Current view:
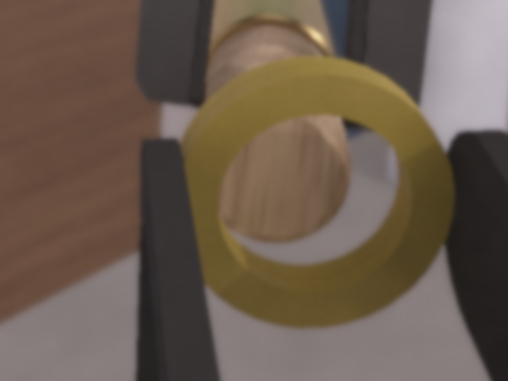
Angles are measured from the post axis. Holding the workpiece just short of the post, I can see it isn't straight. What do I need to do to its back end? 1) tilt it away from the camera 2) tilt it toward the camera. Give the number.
2
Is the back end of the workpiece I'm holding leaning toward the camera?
No.
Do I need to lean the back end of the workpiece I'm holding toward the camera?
Yes.
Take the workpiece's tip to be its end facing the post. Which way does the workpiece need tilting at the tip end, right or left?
Right
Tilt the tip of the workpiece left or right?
Right
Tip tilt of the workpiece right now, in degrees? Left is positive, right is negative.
+8°
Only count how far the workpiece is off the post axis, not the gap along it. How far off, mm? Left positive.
-3 mm
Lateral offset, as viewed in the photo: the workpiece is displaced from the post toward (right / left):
Right
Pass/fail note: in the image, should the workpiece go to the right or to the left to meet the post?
To the left
